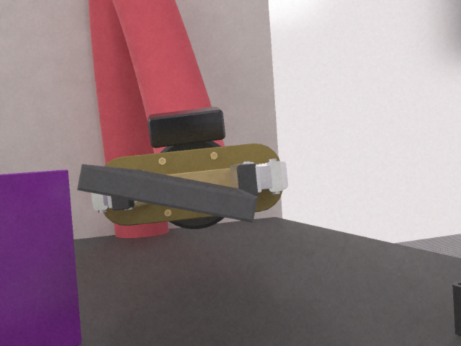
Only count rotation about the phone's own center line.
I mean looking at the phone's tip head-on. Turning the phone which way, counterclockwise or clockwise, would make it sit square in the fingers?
counterclockwise
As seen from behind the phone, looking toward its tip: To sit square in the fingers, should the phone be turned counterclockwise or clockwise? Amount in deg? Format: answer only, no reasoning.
17 degrees clockwise
